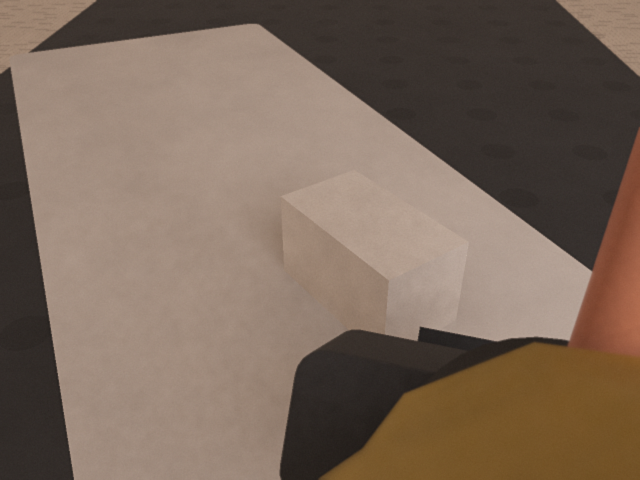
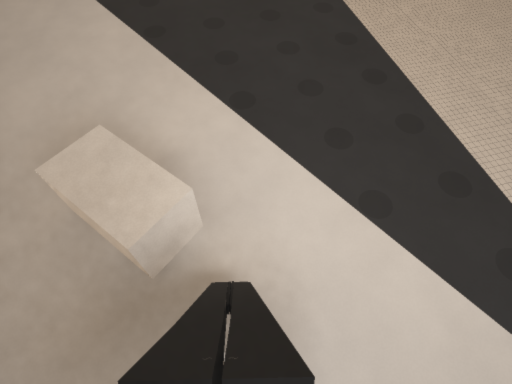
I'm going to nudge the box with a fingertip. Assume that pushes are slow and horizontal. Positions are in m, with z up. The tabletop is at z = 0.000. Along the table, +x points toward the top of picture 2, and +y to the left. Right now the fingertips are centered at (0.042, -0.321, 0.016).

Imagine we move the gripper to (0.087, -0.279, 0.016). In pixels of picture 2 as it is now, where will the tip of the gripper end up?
(159, 204)

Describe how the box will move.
It slides, and turns counterclockwise by about 10° (seen from above).
